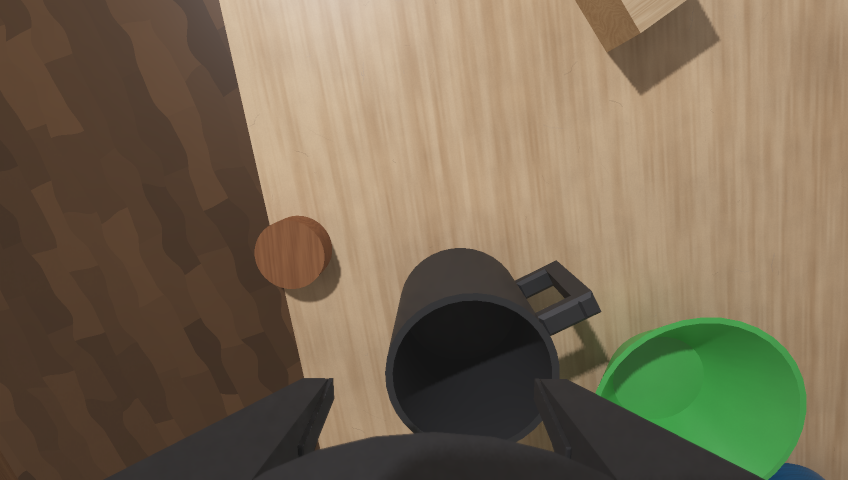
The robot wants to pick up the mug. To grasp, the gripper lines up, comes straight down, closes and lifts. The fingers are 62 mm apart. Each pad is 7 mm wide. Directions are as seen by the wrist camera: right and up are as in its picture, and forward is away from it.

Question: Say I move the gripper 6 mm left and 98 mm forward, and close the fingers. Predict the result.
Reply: It's held firmly, and lifts cleanly.

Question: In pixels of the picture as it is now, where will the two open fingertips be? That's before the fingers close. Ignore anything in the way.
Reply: (360, 325) and (476, 325)
